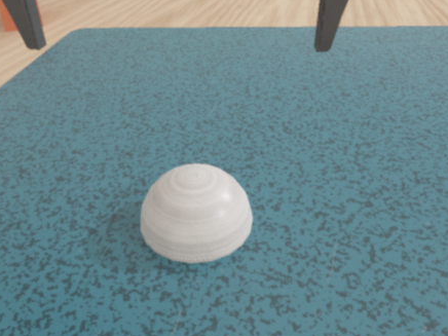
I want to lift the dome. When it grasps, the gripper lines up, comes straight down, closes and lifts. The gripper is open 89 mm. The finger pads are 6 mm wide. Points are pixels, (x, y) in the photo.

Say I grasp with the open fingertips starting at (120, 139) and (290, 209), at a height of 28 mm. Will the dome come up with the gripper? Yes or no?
No
